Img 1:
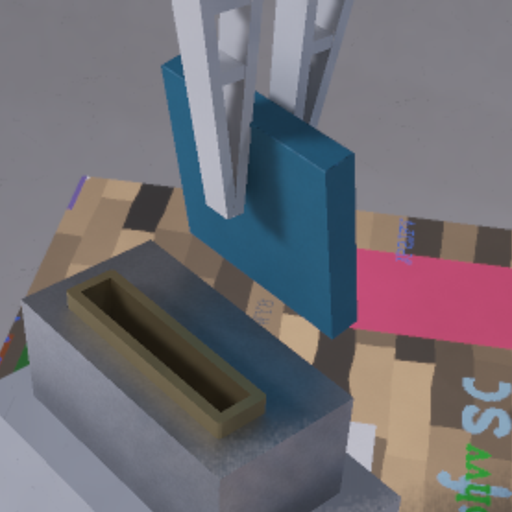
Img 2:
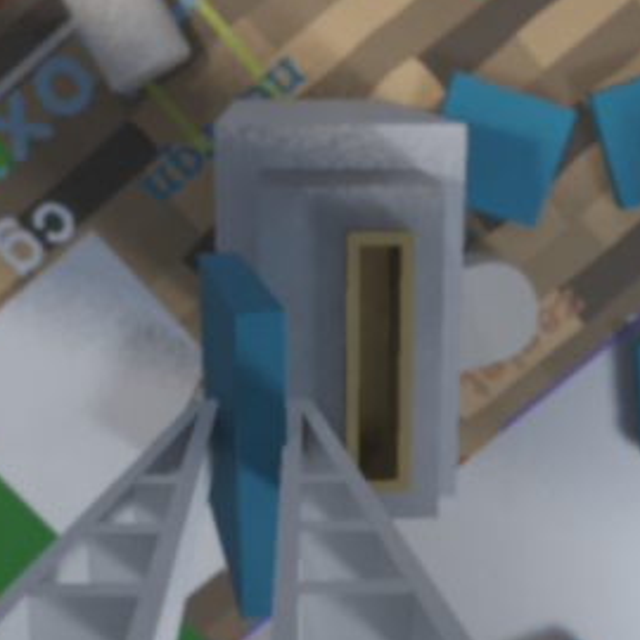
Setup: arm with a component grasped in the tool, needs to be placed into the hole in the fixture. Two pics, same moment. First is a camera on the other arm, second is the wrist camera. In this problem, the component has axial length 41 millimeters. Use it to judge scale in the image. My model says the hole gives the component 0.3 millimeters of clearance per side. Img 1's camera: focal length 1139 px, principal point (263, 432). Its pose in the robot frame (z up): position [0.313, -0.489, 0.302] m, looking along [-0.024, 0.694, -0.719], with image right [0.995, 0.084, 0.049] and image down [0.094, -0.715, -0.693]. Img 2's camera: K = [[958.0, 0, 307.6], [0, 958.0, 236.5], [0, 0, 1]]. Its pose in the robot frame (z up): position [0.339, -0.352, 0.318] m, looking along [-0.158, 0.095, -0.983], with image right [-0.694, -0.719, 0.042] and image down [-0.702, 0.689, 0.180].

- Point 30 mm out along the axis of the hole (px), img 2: (403, 430)
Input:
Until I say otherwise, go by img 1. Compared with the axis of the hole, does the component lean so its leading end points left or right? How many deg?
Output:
Right, 7°
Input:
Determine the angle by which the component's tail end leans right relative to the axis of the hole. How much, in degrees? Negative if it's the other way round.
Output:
-7
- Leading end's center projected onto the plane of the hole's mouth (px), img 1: (269, 284)
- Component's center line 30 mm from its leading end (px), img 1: (258, 156)
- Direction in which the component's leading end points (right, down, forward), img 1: [0.08, 0.60, 0.80]
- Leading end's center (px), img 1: (270, 275)
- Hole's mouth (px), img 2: (379, 365)
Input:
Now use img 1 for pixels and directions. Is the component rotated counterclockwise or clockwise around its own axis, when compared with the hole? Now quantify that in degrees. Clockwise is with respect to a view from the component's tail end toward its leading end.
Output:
0°
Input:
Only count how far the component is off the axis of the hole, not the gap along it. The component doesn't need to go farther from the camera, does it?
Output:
No, it doesn't.
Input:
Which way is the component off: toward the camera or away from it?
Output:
Away from the camera, 18.1 mm.
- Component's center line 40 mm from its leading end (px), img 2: (261, 466)
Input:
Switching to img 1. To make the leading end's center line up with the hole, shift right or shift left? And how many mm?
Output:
Left, 20.5 mm
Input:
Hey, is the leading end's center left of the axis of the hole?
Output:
No
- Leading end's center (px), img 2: (221, 374)
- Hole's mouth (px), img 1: (162, 341)
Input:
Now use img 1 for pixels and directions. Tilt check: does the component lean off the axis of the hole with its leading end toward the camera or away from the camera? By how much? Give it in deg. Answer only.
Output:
Away, 7°
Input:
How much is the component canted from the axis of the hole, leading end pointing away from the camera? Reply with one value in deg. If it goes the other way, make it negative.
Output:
7
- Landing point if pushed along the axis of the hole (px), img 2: (222, 370)
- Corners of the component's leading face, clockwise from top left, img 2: (198, 253), (237, 251), (243, 488), (205, 492)
